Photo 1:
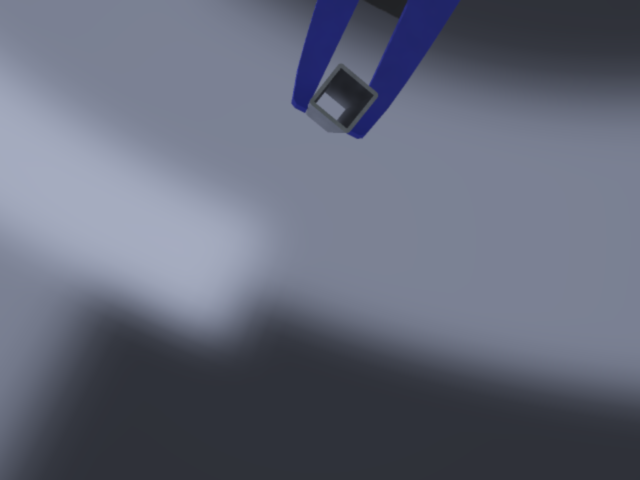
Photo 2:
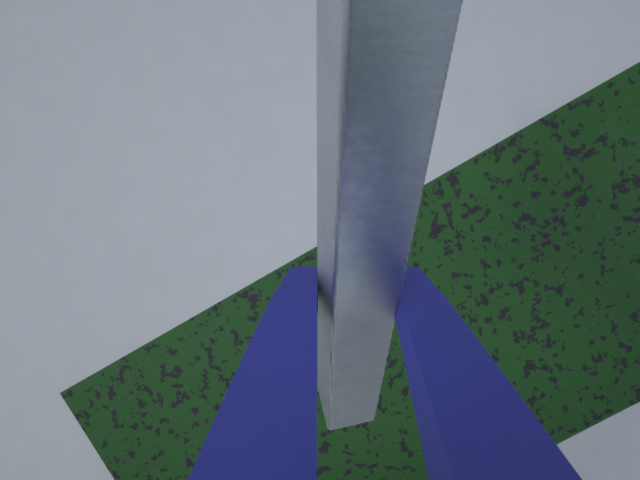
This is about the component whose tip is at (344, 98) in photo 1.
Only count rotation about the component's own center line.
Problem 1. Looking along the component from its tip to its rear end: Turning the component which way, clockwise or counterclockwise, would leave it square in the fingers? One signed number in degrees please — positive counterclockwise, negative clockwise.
13.0
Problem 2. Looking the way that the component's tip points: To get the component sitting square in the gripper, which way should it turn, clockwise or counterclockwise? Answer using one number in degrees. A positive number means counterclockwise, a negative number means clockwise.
-13.0
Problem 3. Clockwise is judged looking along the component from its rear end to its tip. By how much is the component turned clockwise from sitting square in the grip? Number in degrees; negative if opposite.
-13.0
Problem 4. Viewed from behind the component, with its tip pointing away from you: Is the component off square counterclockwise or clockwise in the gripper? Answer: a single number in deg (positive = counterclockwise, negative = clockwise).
13.0
